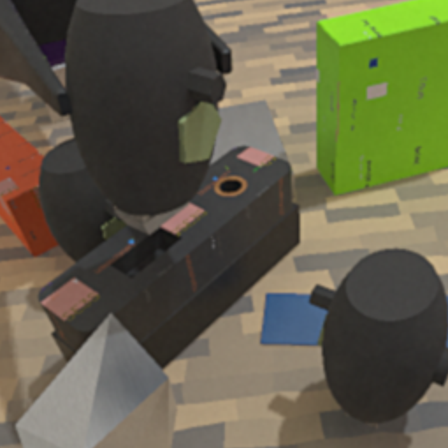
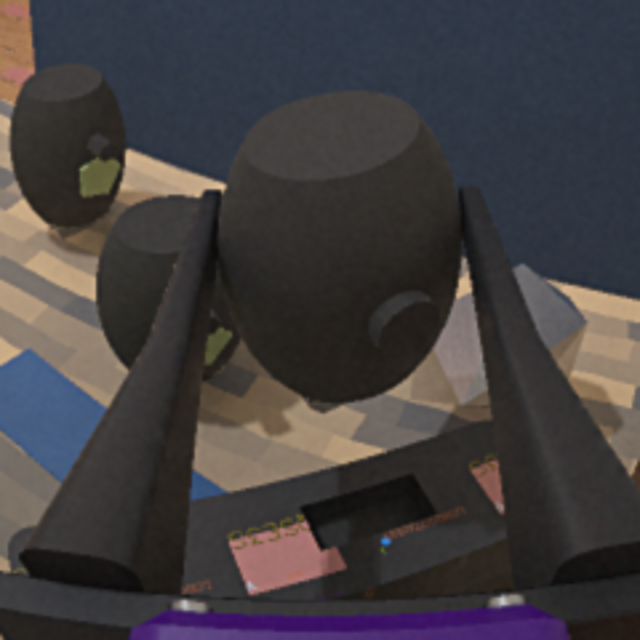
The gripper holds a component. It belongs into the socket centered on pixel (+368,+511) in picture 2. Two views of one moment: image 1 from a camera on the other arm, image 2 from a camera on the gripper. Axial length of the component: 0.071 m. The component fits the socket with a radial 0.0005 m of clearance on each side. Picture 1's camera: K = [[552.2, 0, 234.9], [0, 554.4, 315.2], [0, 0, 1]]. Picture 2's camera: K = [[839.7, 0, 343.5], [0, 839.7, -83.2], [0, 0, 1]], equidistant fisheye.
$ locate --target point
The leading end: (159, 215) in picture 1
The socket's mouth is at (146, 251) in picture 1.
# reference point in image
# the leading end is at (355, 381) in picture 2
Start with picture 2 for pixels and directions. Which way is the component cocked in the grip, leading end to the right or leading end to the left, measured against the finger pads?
right
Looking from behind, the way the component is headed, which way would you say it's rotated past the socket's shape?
Counterclockwise.
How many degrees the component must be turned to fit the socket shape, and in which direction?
7° clockwise
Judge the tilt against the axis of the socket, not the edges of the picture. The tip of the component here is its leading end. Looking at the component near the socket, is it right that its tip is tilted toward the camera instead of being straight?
No
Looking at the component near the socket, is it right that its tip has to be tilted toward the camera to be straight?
Yes
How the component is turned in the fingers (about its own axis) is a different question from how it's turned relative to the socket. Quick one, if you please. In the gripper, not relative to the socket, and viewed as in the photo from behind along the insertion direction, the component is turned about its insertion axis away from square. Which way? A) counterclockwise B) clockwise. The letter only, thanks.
A
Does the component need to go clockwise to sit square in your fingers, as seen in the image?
Yes
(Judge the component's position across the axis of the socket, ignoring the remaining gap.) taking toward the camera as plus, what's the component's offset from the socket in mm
-18 mm
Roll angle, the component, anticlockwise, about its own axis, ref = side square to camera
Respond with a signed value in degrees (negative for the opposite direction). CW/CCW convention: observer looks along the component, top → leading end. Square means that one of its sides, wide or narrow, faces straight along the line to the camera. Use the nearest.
26
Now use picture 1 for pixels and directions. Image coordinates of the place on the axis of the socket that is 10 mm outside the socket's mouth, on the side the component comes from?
(141, 233)
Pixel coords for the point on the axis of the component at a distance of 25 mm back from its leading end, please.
(151, 151)
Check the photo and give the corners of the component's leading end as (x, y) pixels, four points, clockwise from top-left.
(128, 225), (167, 197), (188, 205), (149, 234)
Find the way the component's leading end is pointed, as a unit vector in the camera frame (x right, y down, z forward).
[0.00, 0.72, 0.70]
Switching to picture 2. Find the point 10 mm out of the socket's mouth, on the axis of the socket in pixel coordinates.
(372, 489)
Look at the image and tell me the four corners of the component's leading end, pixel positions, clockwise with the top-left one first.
(303, 386), (384, 350), (407, 375), (323, 414)
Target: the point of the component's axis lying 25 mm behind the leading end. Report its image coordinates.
(348, 308)
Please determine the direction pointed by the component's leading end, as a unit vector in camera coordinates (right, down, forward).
[0.07, 0.95, 0.32]
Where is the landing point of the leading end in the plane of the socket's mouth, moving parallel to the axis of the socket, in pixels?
(346, 452)
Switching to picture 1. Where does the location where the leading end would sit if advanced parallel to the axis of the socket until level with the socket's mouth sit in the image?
(174, 272)
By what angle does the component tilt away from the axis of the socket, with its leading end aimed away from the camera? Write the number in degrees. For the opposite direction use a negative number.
-3
